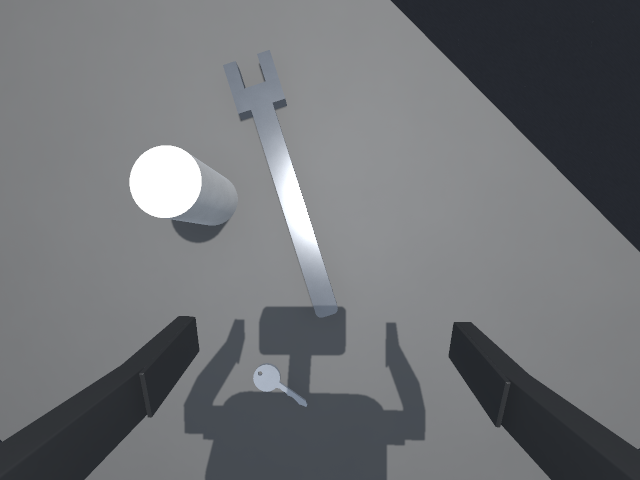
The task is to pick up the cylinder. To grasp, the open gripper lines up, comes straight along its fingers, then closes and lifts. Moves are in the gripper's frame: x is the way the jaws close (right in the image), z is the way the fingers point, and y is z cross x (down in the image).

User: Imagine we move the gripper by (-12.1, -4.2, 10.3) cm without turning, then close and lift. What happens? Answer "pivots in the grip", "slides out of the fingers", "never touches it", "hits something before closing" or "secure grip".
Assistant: secure grip

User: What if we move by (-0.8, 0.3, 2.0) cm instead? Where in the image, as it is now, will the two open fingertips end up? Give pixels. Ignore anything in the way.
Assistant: (201, 316) and (415, 320)

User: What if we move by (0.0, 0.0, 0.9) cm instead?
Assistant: (206, 322) and (441, 327)

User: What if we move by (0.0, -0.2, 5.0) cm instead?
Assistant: (236, 283) and (412, 286)

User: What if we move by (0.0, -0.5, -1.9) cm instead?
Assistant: (171, 352) and (477, 359)

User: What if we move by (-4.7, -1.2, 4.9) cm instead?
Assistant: (158, 267) and (336, 270)

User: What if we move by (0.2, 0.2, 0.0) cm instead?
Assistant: (203, 338) and (455, 344)

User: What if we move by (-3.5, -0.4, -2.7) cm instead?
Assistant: (53, 369) and (381, 377)

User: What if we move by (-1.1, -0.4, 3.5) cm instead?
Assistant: (208, 290) and (402, 293)
